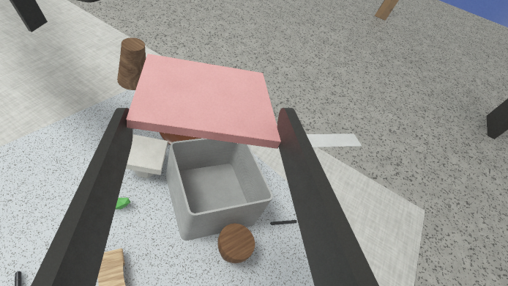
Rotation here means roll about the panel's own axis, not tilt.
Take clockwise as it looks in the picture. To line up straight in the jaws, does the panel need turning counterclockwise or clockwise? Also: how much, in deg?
Counterclockwise, 10°

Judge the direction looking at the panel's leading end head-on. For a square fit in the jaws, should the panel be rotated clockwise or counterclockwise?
Clockwise

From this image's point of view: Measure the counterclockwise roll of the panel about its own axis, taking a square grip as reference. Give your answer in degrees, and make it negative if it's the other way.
-10
